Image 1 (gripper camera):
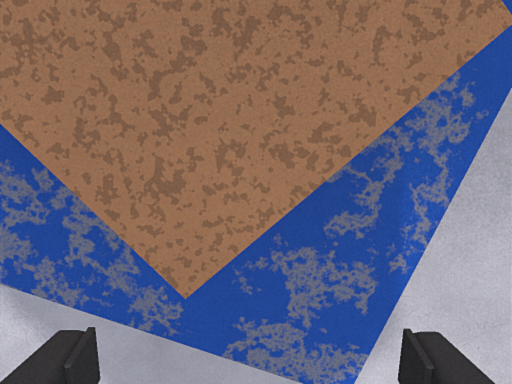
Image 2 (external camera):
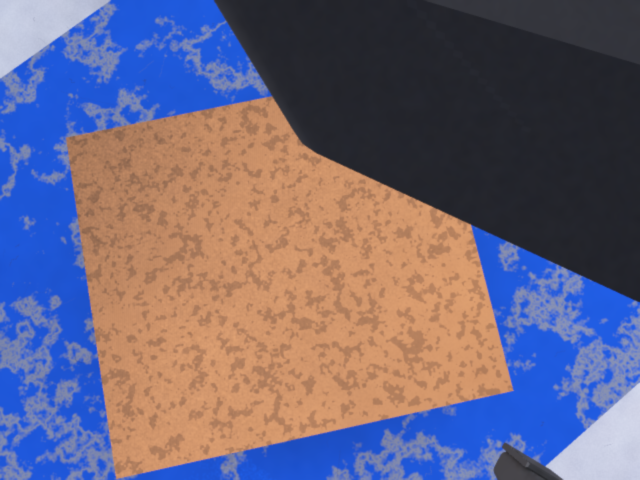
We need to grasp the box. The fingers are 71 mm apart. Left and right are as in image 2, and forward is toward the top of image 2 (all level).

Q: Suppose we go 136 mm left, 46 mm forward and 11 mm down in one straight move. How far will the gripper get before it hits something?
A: All the way
